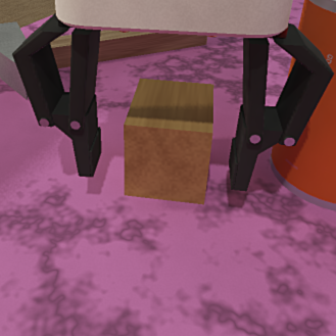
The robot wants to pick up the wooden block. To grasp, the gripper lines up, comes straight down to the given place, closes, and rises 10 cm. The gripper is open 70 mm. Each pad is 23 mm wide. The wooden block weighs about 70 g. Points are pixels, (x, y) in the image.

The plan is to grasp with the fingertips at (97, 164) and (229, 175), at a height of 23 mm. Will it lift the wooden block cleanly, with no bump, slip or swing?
Yes.
